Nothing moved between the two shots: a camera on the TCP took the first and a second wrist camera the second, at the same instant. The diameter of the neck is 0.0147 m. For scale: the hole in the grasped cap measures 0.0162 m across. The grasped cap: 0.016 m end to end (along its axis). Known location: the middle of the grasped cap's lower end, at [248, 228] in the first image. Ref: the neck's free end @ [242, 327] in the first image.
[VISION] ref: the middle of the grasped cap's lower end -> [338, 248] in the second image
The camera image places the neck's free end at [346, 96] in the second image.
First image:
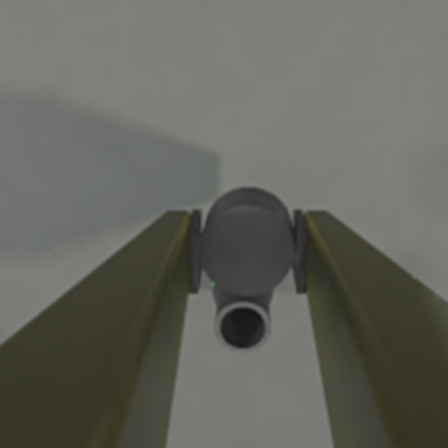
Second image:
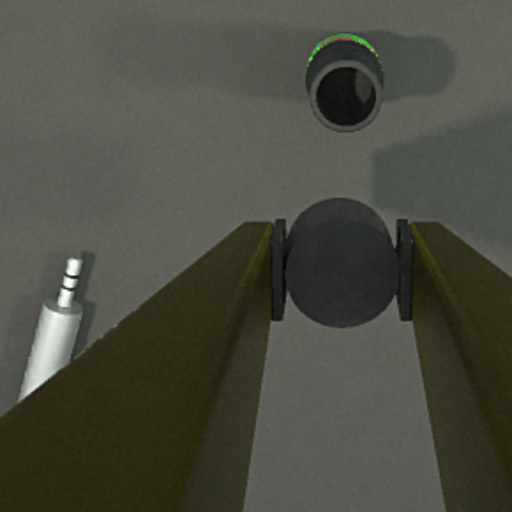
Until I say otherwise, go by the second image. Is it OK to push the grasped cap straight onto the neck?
No. Tilt the grasped cap's tail end 2 deg left, pivoting on its leading end. Move the grasped cap 1.4 mm right and 29.4 mm up in the image. Then guide it straight on.
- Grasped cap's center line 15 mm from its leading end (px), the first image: [246, 250]
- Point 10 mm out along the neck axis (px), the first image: [242, 345]
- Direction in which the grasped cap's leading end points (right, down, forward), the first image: [0.04, -0.26, 0.96]
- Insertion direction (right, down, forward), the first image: [0.00, -0.26, 0.97]
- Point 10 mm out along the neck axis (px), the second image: [346, 104]
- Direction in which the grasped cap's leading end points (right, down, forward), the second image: [-0.04, -0.25, 0.97]
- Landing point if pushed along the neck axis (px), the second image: [338, 237]
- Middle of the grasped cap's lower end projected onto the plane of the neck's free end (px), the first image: [248, 219]
